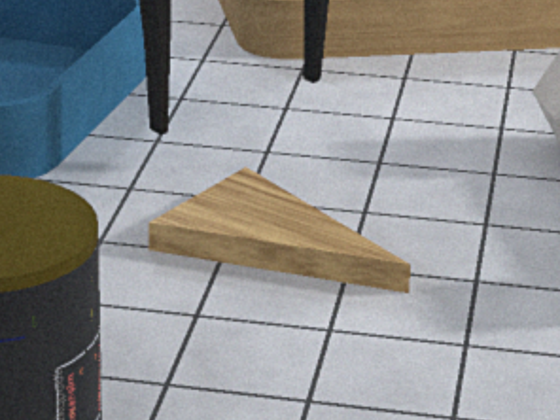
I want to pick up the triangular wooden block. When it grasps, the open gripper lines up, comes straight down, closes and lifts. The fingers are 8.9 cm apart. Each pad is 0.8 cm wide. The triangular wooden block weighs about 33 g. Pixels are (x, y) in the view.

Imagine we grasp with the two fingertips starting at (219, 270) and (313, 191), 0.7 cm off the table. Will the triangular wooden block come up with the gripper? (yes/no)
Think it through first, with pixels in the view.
Way in: clear.
The fingers overlap it by 0.7 cm from their tips.
Width at the pads: 5.0 cm
Once gripped, the pads press on it about 20° from head-on.
Weight: about 33 g
Center of mass: (265, 230), 0.2 cm horizontally from the middle of where it's gripped
The pads can hold that.
Answer: yes
